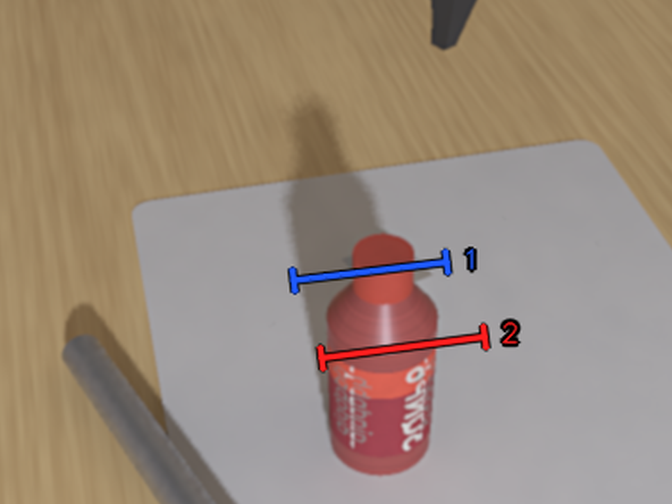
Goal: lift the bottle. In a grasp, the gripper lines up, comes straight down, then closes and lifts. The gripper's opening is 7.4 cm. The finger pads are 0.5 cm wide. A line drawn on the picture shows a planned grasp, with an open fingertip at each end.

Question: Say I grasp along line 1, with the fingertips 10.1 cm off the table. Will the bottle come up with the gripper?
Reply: No.
